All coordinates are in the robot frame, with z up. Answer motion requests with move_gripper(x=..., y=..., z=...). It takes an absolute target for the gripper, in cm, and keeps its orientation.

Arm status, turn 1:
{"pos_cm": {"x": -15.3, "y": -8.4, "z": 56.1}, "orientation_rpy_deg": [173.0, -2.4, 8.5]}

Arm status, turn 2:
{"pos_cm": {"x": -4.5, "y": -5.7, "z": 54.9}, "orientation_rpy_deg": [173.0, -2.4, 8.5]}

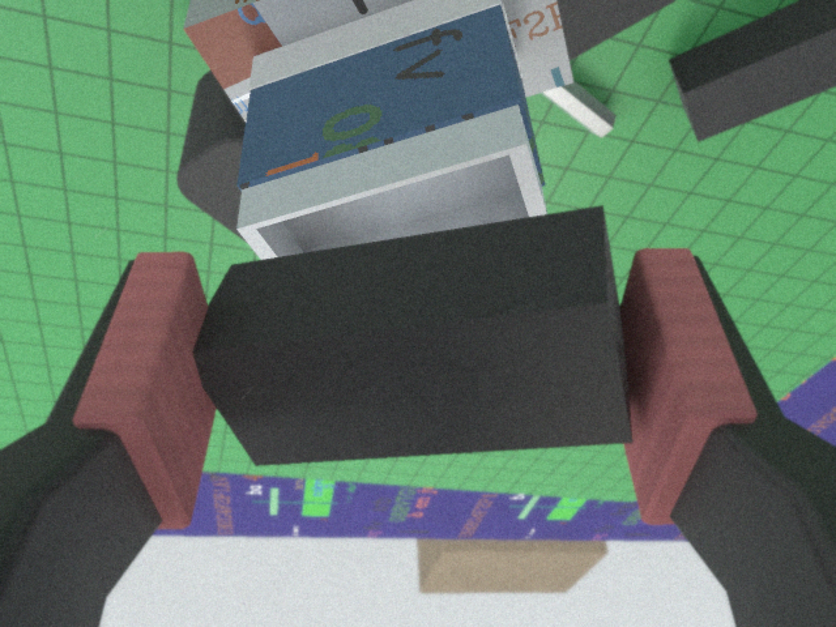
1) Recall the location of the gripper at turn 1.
{"x": -15.3, "y": -8.4, "z": 56.1}
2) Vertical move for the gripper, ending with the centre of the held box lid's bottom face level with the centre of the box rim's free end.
move_gripper(x=-4.5, y=-5.7, z=53.1)
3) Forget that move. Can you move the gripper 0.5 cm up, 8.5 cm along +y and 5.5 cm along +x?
move_gripper(x=1.0, y=2.8, z=55.4)
